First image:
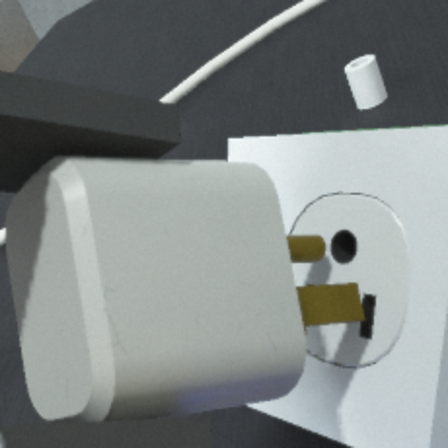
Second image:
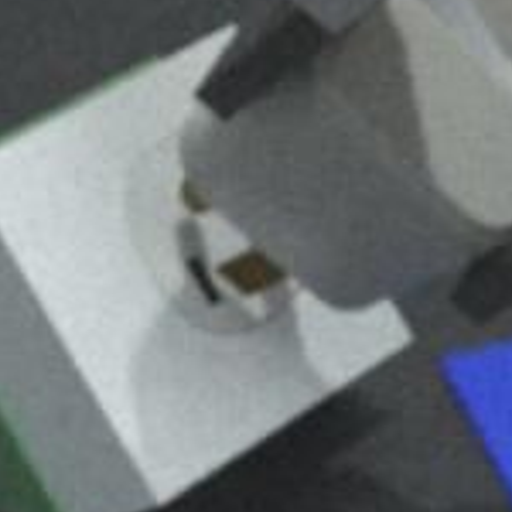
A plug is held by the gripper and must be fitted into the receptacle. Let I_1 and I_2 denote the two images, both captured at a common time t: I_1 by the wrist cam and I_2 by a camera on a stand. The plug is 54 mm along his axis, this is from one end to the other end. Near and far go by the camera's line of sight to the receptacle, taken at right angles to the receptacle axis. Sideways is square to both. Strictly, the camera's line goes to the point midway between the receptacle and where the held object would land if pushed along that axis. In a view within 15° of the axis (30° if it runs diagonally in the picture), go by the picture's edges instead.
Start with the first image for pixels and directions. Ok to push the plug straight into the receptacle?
No. Roll the plug 22 degrees clockwise, as seen from its rear end. Move the plug 0.8 mm towards the camera. Then guide it straight in.
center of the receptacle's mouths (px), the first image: (340, 281)
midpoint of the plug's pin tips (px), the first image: (323, 281)
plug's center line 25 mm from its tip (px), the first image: (208, 289)
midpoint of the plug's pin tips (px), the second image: (224, 227)
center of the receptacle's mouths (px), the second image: (217, 230)
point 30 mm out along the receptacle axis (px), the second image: (337, 174)
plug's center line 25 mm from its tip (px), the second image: (323, 175)
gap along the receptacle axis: 3.0 mm
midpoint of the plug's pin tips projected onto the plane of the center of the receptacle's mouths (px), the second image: (213, 232)
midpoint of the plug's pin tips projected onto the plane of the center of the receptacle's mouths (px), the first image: (336, 280)
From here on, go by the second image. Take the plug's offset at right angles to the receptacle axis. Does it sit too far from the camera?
No.
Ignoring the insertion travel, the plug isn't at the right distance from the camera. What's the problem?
It's too close to the camera.
